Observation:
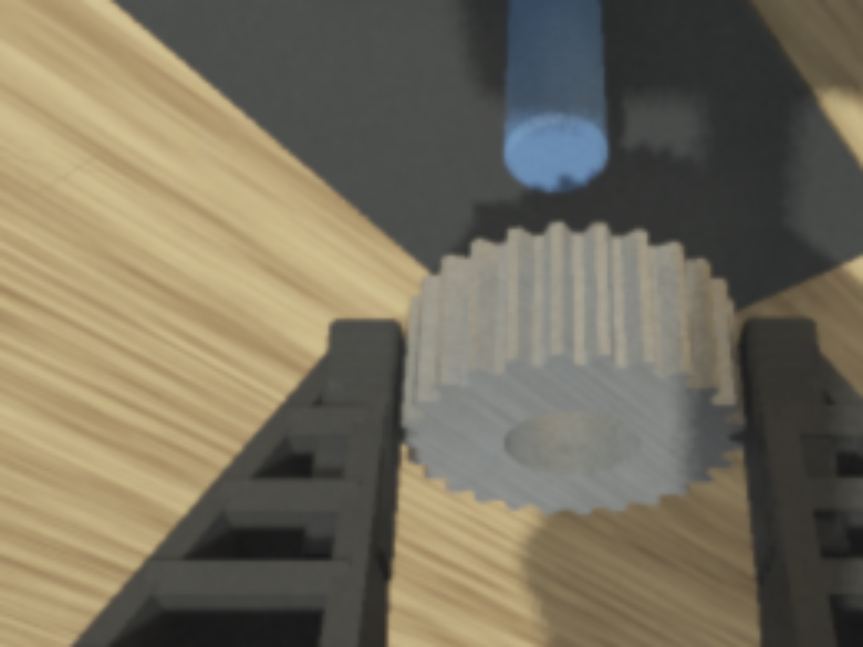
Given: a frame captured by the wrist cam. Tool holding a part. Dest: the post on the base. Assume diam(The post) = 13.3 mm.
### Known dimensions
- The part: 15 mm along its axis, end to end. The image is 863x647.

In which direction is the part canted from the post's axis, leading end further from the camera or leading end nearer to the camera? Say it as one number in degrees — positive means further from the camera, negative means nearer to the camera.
-7
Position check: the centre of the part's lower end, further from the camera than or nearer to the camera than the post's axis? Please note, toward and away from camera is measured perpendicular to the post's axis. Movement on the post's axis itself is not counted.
Nearer
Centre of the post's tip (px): [556, 159]
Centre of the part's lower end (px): [570, 323]
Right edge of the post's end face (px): [600, 158]
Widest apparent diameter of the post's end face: 89 px
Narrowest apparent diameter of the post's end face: 67 px
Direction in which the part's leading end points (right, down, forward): [0.00, -0.85, 0.52]
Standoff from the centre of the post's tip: 32.1 mm
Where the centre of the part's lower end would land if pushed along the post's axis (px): [566, 127]
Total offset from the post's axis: 5.3 mm
